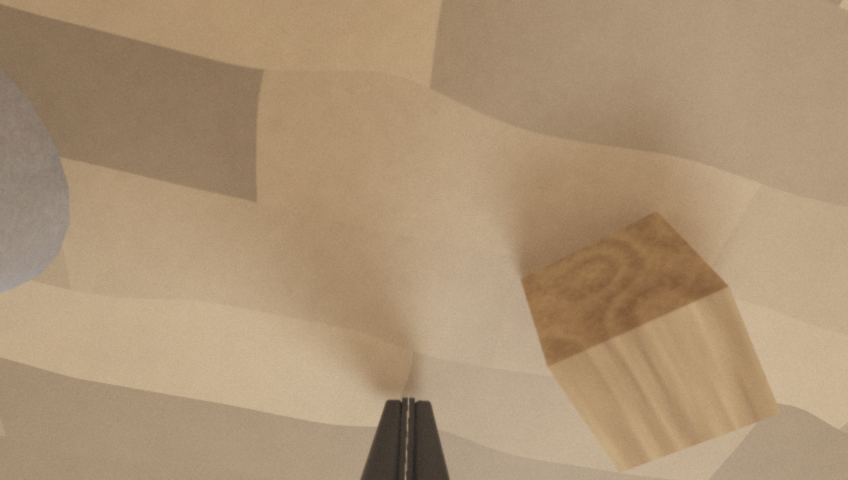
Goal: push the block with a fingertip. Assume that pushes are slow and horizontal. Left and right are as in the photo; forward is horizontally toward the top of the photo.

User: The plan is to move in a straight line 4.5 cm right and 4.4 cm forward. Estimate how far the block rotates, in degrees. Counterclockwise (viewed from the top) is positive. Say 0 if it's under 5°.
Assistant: -46

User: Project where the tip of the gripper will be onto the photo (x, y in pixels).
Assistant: (608, 277)

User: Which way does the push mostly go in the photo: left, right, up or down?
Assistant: right
